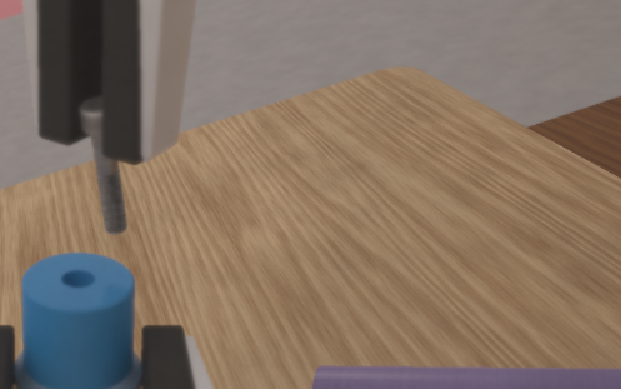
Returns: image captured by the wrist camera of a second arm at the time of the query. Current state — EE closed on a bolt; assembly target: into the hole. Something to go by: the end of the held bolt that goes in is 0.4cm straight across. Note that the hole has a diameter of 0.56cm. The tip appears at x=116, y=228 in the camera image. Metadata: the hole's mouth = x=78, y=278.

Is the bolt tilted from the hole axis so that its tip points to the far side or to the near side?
Far side
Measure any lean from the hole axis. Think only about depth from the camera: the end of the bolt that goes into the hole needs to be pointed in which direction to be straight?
Toward the camera
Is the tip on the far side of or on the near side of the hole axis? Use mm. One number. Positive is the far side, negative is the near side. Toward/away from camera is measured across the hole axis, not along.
7.7
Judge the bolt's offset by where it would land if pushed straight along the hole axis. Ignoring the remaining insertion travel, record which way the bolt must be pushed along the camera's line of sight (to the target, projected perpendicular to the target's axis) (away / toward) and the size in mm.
Toward, 7.7 mm
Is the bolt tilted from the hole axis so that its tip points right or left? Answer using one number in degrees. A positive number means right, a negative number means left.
8
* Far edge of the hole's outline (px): x=78, y=270
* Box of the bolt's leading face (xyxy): [104, 220, 127, 235]
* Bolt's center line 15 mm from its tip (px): x=105, y=153
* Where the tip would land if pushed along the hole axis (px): x=115, y=256
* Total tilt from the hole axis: 12°
